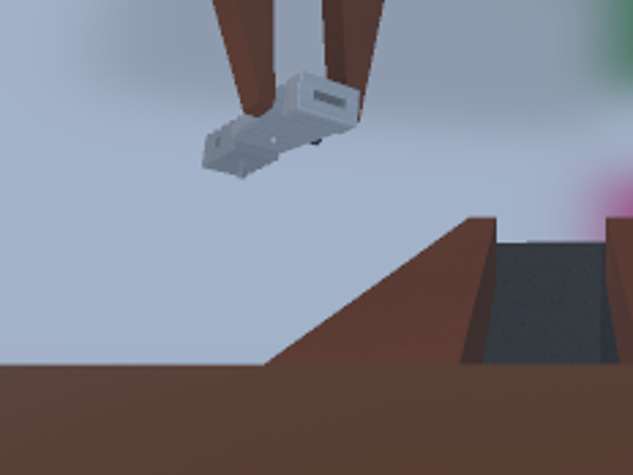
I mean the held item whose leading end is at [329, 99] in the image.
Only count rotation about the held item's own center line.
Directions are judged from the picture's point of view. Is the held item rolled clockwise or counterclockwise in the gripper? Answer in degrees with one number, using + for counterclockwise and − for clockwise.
-4
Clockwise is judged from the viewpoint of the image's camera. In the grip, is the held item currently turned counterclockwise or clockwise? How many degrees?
clockwise, 4°
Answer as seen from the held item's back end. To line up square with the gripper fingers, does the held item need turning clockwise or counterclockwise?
clockwise
